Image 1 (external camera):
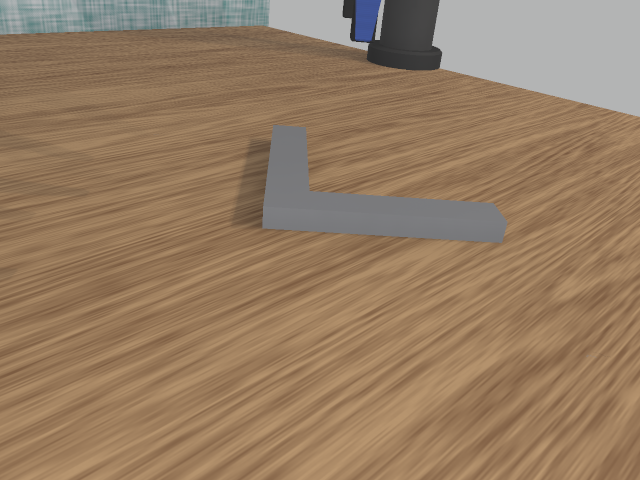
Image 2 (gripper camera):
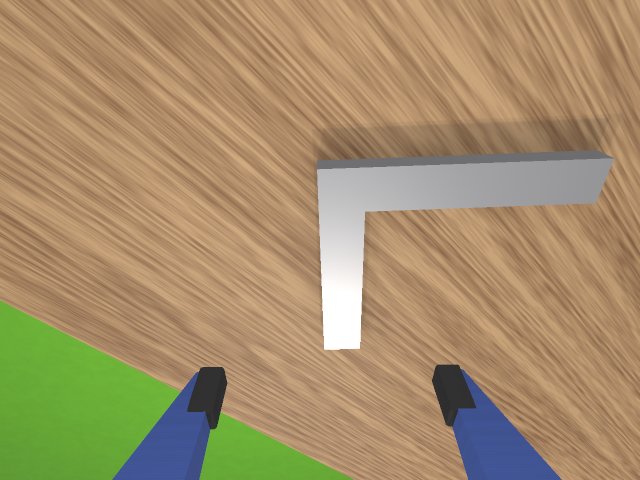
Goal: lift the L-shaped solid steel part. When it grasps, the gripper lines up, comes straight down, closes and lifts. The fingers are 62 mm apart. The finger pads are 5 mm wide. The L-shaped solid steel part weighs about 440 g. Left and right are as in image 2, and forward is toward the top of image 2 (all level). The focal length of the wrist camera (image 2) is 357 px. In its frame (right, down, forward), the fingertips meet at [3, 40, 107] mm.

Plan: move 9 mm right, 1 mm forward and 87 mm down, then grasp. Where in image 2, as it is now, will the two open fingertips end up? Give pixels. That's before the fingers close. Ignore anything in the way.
[279, 226] and [402, 225]

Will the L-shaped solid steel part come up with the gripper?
Yes

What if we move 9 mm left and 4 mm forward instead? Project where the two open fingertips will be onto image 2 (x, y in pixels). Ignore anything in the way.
[194, 366] and [406, 364]

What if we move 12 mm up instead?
[216, 412] and [445, 410]

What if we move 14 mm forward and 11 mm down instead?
[227, 313] and [431, 311]

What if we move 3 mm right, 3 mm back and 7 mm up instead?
[231, 402] and [448, 399]

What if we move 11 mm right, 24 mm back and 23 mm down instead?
[274, 366] and [433, 364]

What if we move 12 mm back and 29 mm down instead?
[246, 332] and [406, 331]
